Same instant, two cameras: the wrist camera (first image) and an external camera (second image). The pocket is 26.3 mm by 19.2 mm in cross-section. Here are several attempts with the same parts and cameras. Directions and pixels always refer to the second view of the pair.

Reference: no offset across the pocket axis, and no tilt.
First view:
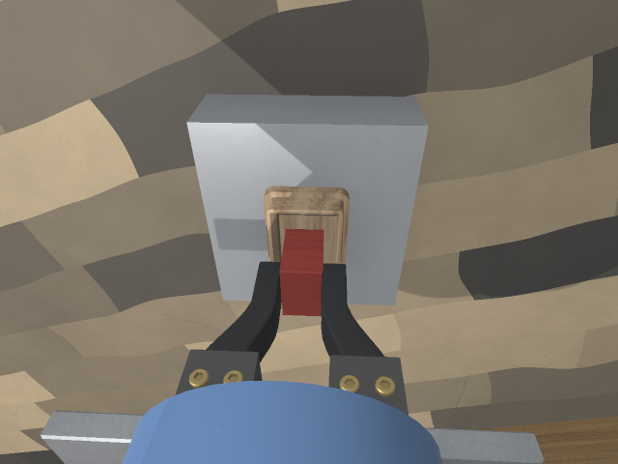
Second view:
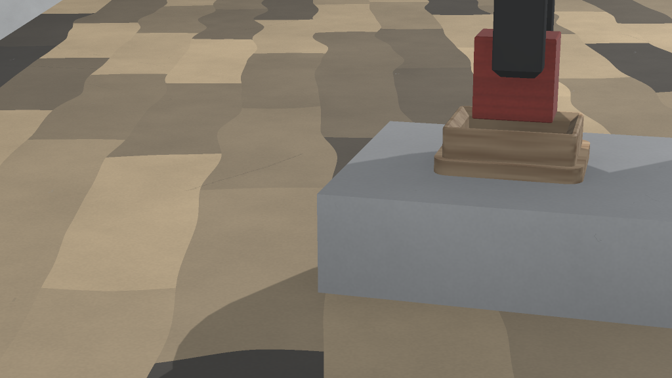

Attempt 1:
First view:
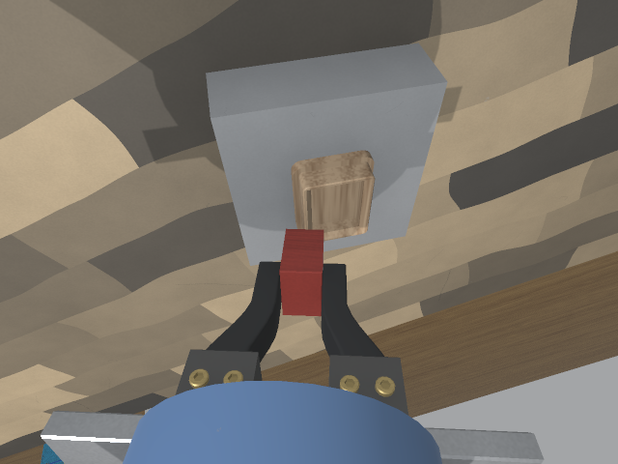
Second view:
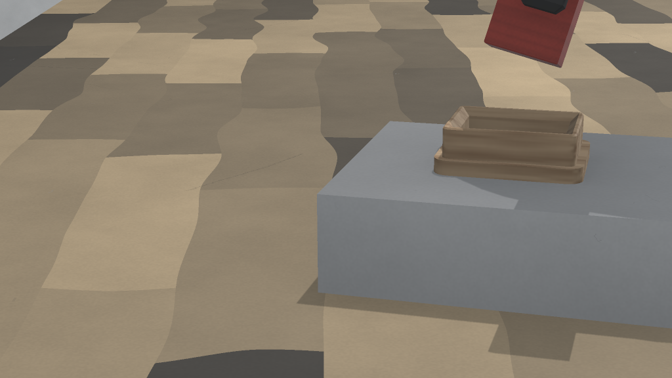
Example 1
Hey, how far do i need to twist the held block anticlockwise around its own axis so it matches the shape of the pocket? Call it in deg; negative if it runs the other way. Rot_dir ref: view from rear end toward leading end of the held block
2
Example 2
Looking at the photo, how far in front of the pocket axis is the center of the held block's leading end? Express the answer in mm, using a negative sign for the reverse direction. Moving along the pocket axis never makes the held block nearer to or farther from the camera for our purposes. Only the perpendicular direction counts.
-15
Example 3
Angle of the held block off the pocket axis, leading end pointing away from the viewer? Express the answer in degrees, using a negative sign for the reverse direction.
-13
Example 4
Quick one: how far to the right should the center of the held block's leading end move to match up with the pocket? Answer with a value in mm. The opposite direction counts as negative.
-1
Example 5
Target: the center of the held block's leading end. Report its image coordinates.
(522, 55)
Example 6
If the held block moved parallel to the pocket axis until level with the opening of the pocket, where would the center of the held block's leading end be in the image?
(520, 106)

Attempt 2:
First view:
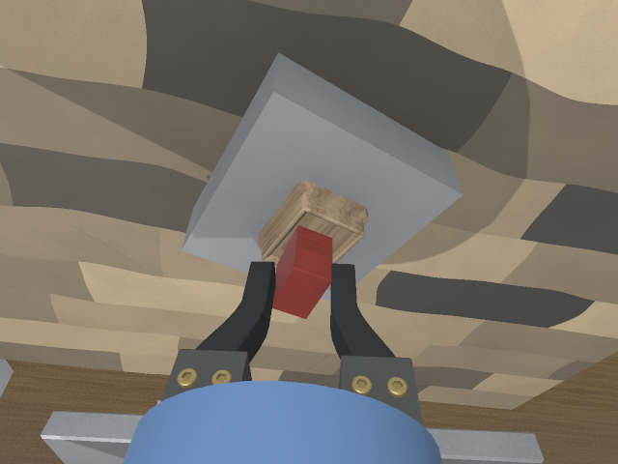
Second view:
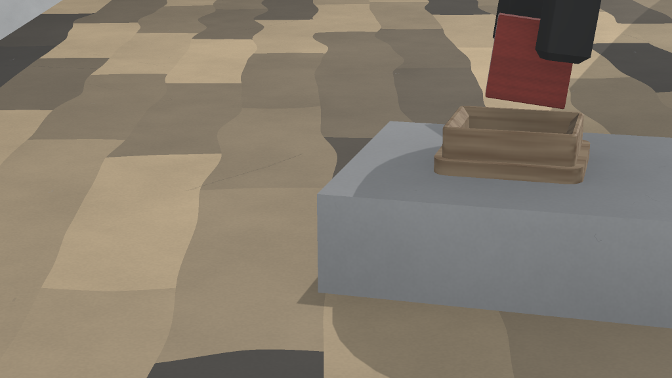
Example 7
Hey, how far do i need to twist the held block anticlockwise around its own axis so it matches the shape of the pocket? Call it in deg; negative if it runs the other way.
-8
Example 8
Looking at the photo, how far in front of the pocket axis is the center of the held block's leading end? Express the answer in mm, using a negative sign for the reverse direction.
-4
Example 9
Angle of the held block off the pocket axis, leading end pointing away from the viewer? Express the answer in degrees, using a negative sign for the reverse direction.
-6
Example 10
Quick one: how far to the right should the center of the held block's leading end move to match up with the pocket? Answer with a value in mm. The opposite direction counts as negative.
-2
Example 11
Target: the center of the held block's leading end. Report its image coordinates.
(523, 100)
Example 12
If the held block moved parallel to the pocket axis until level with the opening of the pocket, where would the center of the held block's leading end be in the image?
(523, 116)

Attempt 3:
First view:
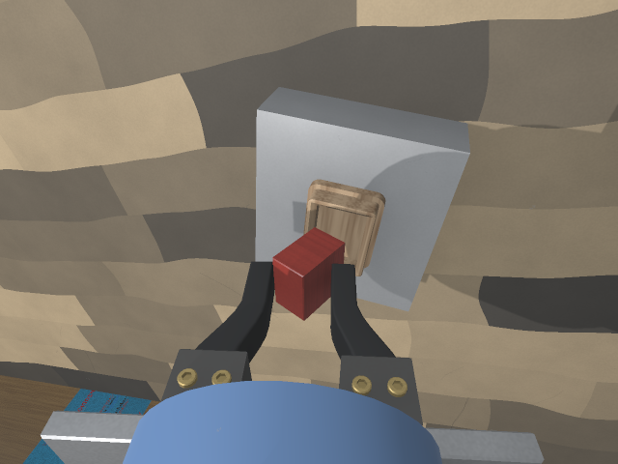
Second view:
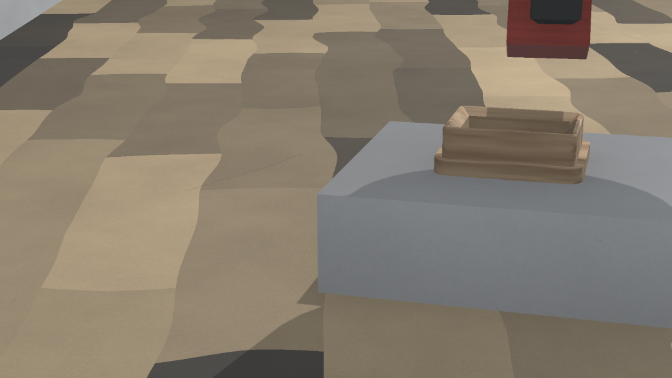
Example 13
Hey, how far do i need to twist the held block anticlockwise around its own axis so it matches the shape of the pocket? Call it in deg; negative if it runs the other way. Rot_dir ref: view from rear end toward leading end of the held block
-6
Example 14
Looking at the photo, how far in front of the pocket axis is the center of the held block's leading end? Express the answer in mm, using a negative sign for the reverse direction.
1
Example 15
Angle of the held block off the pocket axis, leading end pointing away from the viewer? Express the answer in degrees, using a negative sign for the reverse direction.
-25
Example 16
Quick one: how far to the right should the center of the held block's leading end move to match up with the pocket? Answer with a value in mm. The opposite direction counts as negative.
-7
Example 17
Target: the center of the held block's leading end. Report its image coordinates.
(547, 51)
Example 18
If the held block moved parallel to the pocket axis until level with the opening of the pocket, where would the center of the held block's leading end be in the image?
(543, 121)

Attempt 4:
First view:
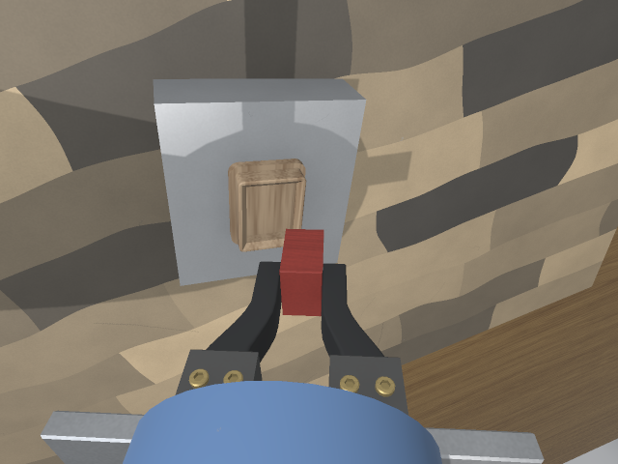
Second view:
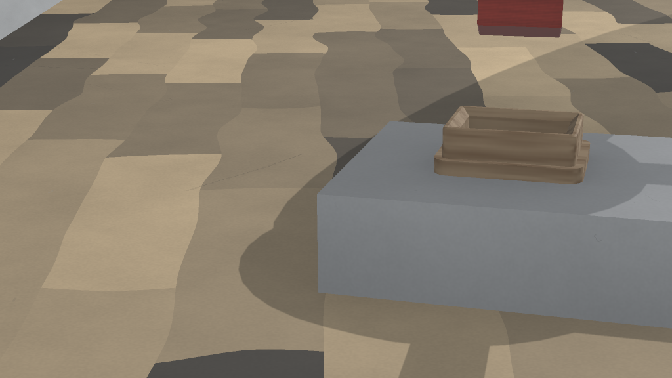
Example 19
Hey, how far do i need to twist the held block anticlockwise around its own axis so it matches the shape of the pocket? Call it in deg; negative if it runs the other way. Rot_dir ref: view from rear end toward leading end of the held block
-6
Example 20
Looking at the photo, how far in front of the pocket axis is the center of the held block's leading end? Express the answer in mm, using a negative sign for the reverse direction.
6
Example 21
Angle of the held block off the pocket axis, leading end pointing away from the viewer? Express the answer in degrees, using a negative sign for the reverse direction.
-20
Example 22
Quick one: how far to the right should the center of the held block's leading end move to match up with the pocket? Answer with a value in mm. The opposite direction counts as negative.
0
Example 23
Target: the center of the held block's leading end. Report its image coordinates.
(519, 31)
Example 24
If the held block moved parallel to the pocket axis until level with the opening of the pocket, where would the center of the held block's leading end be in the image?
(515, 125)

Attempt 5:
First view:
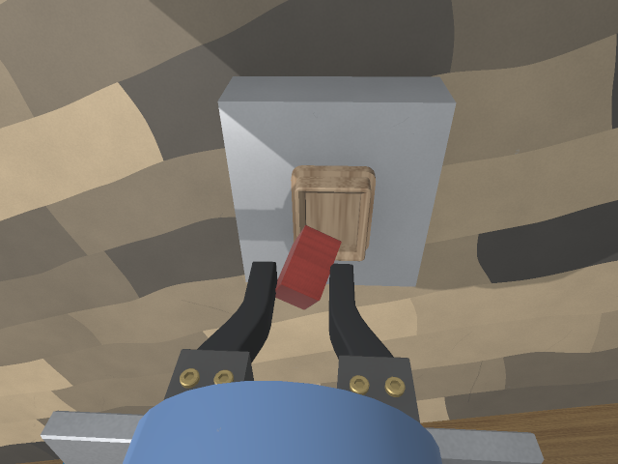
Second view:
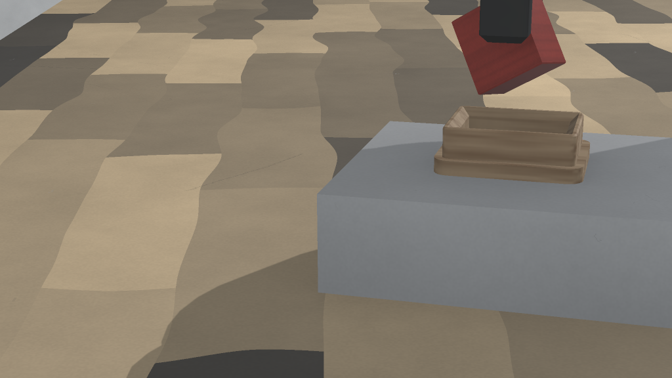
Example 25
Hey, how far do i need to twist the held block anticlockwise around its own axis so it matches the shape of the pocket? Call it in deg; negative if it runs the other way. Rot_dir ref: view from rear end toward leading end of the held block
21
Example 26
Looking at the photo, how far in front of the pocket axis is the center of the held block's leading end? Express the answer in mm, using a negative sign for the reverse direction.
-5
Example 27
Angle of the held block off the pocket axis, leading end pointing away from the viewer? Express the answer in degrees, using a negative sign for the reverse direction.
-23
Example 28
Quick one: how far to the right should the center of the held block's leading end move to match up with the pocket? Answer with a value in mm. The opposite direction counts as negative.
-1
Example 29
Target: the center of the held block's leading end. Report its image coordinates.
(522, 79)
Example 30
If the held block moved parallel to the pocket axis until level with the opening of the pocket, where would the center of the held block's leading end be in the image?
(520, 115)
